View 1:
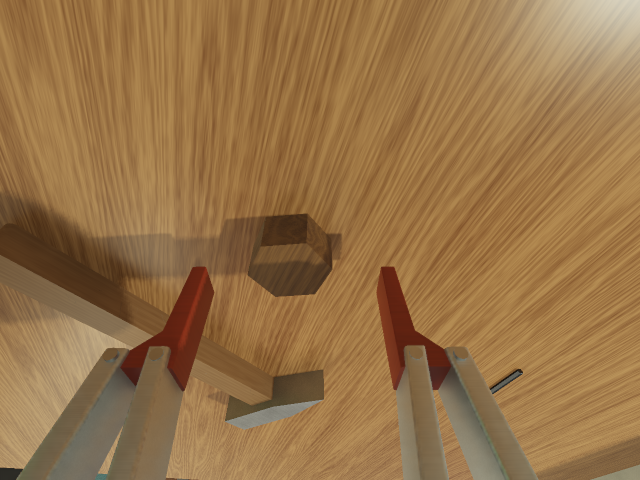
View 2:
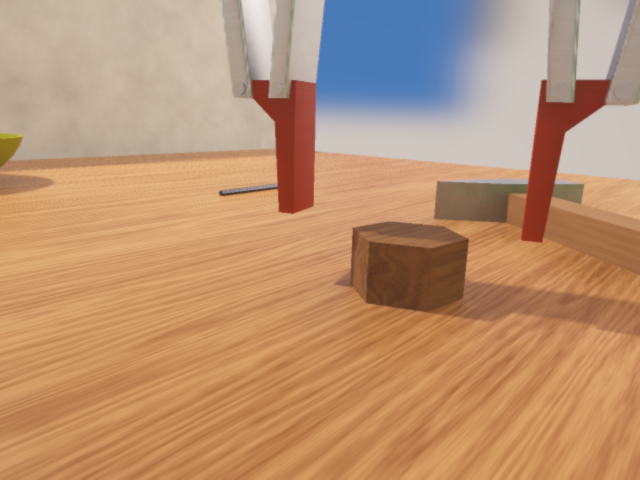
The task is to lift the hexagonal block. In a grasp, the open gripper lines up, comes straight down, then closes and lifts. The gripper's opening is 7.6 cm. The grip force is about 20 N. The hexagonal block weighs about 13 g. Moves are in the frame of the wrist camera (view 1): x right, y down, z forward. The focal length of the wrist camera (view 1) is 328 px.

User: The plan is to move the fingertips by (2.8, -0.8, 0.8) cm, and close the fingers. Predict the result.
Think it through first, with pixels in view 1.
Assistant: Open fingertips: (275, 261) and (434, 261)
Their height above the table: 1.3 cm
Way in: a finger hits the hexagonal block at (275, 285).
Answer: A finger hits the hexagonal block on the way in.

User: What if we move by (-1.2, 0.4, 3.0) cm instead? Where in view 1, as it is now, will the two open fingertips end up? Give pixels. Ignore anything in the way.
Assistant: (206, 281) and (346, 280)

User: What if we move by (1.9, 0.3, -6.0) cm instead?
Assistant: (205, 319) and (487, 319)

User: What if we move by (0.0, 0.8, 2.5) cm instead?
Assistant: (226, 290) and (370, 289)

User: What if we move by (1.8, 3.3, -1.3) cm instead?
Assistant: (244, 364) and (428, 363)
